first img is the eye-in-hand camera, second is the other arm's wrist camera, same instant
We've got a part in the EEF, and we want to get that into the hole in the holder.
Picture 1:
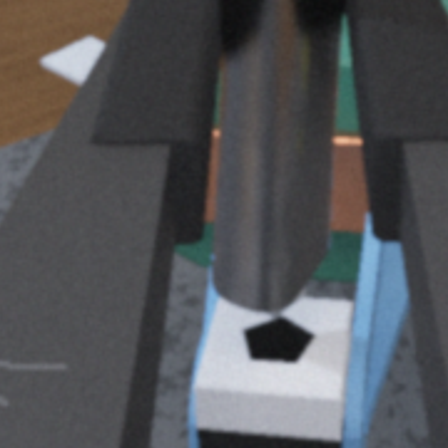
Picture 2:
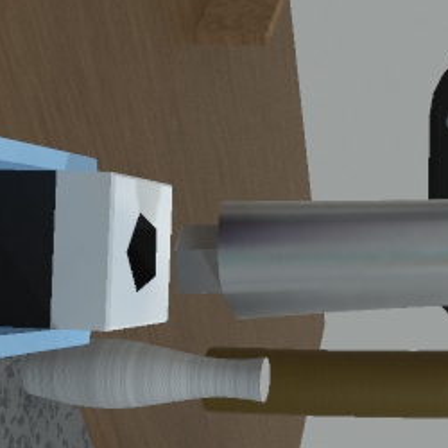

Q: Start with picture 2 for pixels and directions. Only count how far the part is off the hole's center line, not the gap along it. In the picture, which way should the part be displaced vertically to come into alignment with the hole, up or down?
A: Up
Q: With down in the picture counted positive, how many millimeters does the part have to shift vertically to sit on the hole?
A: -1.2 mm
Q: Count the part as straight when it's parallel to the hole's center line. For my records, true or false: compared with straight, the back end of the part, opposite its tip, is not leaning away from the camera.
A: False
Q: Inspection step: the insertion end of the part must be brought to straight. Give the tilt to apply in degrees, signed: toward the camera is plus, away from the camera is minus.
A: -8°
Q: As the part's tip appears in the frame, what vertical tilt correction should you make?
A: Tip tilted up
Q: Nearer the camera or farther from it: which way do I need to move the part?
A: Farther from it.
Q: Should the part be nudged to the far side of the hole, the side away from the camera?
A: Yes
